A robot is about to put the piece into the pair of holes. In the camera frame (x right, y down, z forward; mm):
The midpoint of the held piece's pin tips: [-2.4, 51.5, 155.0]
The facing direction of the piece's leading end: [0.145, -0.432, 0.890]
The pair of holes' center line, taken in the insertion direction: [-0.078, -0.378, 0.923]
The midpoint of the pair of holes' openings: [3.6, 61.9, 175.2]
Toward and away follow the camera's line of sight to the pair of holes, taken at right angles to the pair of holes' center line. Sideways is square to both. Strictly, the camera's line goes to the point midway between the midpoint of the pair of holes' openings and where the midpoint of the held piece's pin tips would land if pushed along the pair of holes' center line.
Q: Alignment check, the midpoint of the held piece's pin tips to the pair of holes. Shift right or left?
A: Right
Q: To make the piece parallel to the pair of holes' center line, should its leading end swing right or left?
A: Left
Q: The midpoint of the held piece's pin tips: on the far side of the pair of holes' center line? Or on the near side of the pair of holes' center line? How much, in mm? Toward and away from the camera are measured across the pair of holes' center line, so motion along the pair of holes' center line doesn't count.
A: Near side, 17.8 mm
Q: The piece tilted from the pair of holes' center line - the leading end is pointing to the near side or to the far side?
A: Near side
